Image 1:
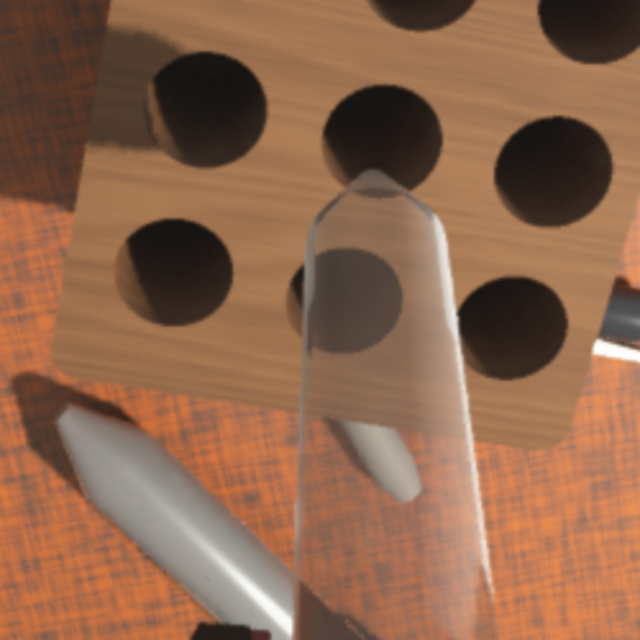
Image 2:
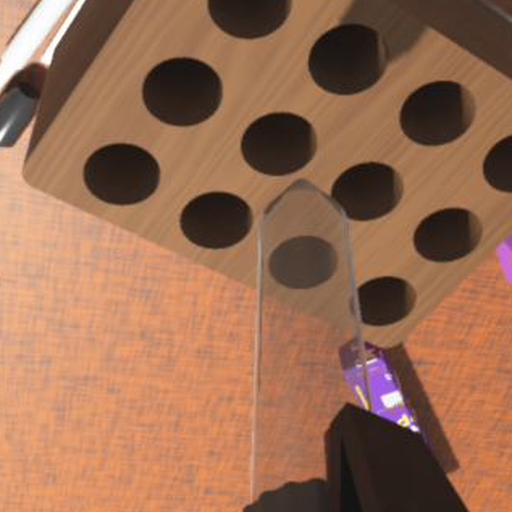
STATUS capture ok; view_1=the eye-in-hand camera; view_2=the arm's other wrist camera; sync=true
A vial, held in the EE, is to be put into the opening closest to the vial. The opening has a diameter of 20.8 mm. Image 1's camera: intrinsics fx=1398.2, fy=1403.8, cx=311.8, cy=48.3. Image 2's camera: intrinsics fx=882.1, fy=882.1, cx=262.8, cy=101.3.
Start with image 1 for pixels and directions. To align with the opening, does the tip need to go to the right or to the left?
Right

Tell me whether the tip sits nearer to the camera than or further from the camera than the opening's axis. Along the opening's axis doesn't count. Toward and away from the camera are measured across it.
Nearer

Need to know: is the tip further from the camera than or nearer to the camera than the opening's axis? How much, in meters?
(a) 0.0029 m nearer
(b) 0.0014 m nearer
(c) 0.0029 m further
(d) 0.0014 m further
a

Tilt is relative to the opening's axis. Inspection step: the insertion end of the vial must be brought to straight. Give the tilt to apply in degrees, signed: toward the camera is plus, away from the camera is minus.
-6.4°

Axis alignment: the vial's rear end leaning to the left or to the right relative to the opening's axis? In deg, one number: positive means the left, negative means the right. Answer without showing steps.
5.6

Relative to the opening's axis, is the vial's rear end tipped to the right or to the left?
Left
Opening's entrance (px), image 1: (382, 142)
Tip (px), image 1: (372, 183)
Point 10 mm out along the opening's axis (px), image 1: (388, 164)
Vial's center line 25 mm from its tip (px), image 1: (377, 276)
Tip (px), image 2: (301, 187)
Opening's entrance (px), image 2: (279, 144)
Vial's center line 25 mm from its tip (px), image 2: (304, 245)
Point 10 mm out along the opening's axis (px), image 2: (283, 166)
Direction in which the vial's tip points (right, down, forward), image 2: [0.01, -0.42, 0.91]
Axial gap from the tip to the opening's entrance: 0.0227 m
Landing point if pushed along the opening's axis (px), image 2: (291, 135)
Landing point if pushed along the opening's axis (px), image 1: (360, 131)

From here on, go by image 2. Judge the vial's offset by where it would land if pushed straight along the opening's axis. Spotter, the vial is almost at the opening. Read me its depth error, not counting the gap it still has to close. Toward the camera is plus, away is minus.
+2.1 mm

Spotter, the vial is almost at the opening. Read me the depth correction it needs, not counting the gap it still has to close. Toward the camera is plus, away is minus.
-2.1 mm
